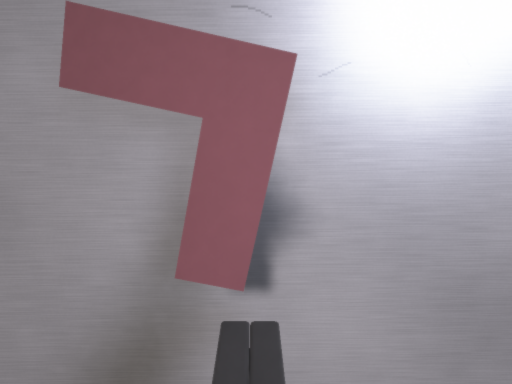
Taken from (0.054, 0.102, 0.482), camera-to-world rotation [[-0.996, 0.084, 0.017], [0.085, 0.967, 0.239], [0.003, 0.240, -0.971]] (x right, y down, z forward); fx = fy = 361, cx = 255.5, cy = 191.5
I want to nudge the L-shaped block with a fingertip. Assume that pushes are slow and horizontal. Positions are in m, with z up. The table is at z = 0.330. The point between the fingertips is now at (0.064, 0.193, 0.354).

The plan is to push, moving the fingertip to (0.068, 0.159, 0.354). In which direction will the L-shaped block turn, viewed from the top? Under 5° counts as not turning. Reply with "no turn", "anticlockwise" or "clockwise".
no turn

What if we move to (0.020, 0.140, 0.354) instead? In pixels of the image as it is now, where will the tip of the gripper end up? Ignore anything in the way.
(355, 201)
